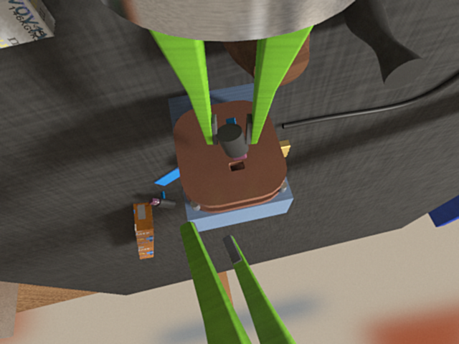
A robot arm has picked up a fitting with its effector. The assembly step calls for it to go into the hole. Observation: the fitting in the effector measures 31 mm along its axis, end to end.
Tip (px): [239, 155]
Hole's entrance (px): [236, 166]
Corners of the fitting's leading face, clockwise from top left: [232, 153], [245, 150], [246, 158], [233, 160]
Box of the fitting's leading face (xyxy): [232, 150, 246, 160]
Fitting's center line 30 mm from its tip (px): [229, 133]
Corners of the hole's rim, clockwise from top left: [229, 163], [242, 160], [244, 168], [231, 171]
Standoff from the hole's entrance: 8.2 mm
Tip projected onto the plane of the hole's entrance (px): [239, 162]
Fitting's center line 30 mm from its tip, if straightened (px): [240, 124]
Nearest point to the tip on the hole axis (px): [237, 159]
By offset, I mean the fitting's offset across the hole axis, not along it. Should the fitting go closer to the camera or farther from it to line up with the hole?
Closer
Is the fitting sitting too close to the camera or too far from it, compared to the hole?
Too far
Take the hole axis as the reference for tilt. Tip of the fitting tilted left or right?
Right
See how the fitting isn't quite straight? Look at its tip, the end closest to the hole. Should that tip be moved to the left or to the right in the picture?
Left
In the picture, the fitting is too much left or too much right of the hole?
Too much right
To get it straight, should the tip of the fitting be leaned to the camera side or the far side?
Lean it 9° to the camera side.
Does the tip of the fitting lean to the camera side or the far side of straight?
It leans to the far side, by 9°.
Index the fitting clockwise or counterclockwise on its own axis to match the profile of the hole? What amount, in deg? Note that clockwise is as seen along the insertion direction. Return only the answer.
Counterclockwise, 6°
